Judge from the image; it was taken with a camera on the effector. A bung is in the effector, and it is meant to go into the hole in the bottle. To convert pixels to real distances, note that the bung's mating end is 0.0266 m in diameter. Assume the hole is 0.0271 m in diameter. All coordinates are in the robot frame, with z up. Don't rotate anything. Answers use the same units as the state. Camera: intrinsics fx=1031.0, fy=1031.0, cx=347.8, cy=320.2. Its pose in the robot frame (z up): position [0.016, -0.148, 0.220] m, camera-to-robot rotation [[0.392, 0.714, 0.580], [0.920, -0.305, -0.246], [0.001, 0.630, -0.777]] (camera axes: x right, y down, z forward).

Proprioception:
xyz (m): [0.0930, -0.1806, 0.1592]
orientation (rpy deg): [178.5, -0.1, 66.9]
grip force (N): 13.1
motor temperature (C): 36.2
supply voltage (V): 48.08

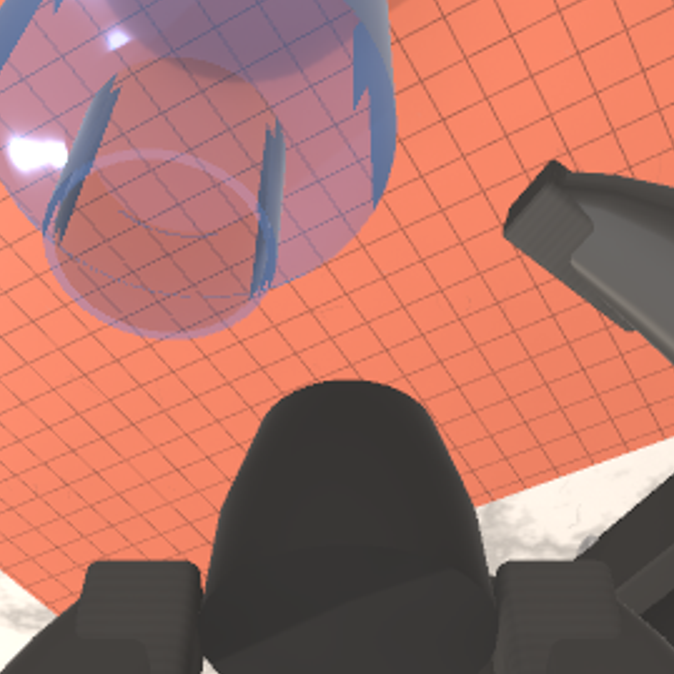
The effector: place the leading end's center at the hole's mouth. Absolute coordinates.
[0.0775, -0.1999, 0.1314]
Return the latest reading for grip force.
13.1 N
